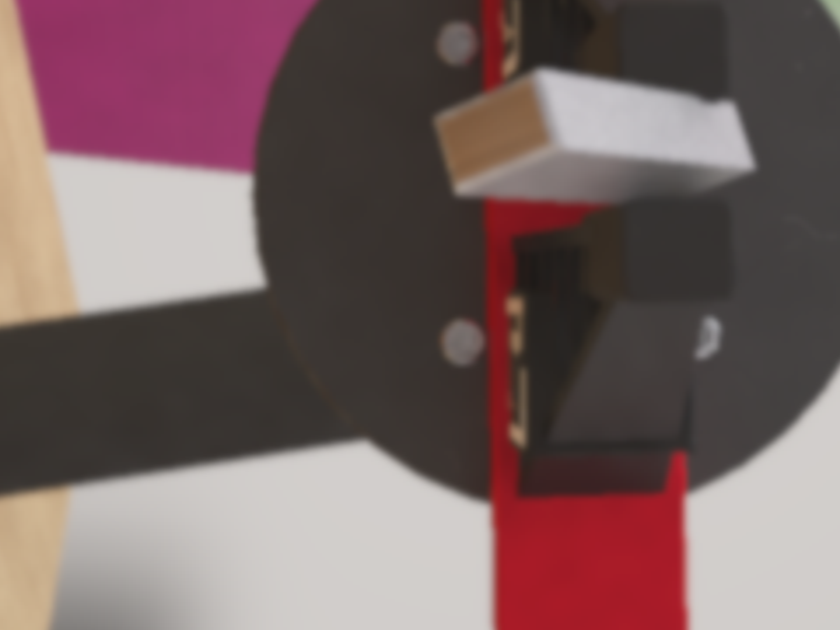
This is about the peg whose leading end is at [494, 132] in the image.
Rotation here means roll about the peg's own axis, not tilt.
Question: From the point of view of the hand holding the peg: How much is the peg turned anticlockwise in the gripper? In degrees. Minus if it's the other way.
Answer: -18
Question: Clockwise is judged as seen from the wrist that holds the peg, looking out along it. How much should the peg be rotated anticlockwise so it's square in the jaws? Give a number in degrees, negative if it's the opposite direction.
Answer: 18
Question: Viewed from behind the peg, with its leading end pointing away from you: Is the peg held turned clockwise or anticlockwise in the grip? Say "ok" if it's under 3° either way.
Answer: clockwise
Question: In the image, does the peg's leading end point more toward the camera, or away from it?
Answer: toward
